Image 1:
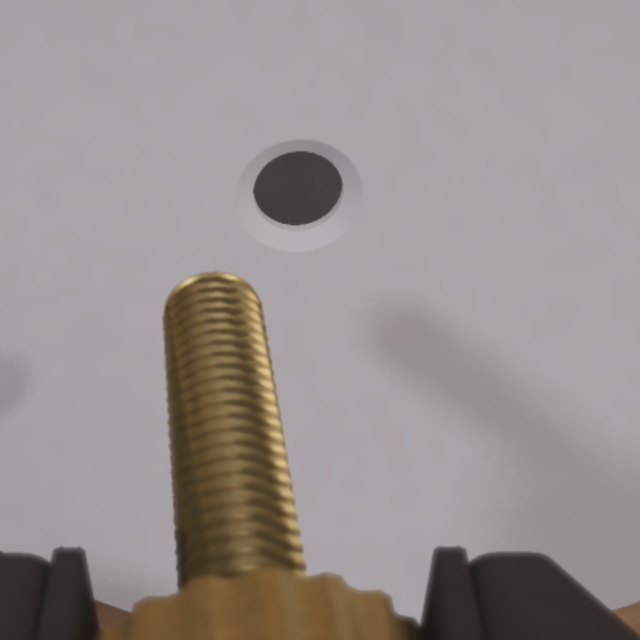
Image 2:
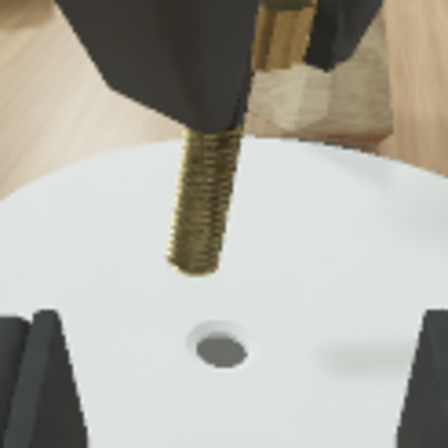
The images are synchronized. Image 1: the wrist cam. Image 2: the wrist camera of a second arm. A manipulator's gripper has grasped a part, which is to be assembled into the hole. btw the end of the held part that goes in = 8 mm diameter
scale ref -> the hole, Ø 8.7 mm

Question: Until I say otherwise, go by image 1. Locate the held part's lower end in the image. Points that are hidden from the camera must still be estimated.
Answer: (212, 310)
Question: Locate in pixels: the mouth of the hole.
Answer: (298, 198)
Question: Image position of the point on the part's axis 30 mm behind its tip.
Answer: (247, 624)
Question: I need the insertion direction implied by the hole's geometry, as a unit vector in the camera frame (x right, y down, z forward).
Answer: [-0.02, -0.68, 0.73]
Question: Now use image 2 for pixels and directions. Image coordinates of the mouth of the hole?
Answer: (222, 344)
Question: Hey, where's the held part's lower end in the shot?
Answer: (192, 262)
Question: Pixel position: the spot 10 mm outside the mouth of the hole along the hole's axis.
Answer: (230, 298)
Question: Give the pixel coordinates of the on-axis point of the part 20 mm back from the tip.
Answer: (212, 139)
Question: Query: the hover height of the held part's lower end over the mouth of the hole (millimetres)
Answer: 20.4 mm
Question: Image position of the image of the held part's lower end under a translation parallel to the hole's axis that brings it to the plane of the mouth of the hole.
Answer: (179, 363)
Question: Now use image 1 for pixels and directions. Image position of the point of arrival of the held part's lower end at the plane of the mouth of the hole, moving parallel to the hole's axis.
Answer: (211, 179)
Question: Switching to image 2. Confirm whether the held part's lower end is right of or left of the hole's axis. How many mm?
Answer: left, 6.4 mm
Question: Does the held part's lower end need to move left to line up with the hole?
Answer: no
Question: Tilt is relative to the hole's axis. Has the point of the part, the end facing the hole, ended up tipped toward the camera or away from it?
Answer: Toward the camera
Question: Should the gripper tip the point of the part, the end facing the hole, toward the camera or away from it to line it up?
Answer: Away from it
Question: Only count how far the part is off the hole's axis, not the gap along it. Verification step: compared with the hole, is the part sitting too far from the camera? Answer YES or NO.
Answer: NO
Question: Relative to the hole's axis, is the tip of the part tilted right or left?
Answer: left
